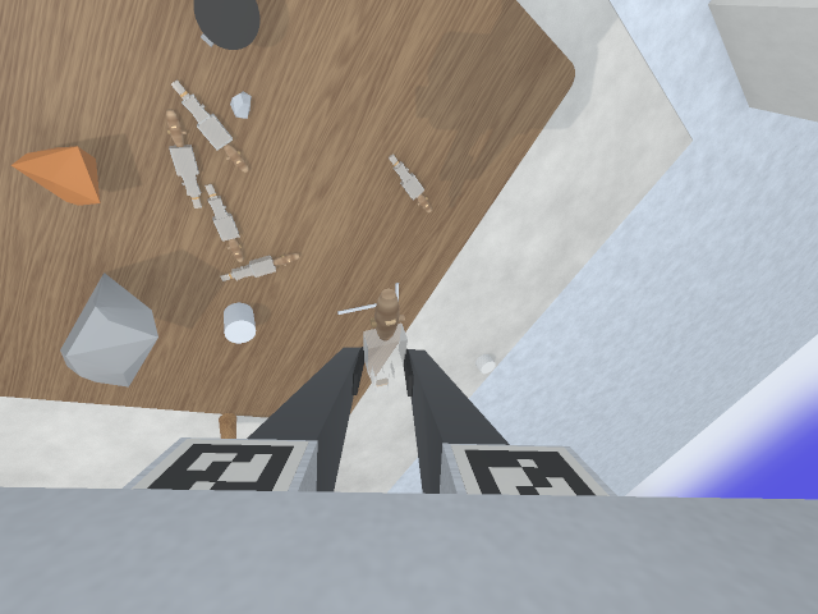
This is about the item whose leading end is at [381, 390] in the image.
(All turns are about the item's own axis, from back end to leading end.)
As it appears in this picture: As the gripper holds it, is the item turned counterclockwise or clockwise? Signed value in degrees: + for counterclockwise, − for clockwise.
17
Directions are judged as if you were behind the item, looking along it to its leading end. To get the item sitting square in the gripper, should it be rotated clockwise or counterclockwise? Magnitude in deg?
17 degrees clockwise
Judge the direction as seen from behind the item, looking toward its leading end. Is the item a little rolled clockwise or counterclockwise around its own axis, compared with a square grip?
counterclockwise
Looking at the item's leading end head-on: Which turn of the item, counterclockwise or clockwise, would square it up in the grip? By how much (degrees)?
17 degrees counterclockwise
